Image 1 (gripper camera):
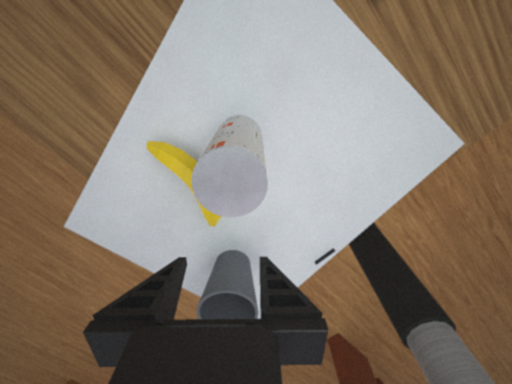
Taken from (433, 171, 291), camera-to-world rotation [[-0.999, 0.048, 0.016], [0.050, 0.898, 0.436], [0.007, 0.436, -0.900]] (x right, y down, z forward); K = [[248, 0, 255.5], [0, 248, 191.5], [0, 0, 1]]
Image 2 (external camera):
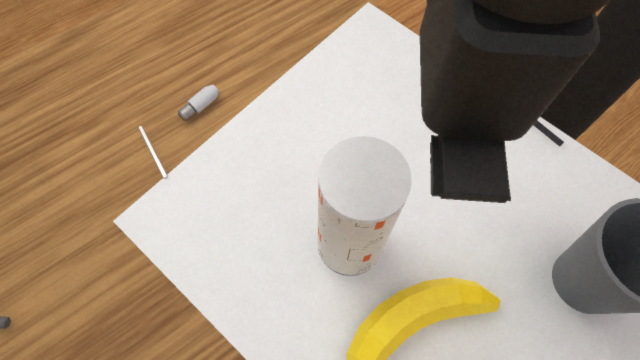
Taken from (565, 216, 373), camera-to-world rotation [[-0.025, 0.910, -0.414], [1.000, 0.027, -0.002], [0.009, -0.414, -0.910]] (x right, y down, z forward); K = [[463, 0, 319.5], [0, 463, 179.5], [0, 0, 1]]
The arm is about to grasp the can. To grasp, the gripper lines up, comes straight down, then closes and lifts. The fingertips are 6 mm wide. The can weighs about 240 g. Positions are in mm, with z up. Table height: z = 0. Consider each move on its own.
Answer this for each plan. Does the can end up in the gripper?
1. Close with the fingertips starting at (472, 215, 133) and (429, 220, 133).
No
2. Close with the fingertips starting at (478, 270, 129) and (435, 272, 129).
No
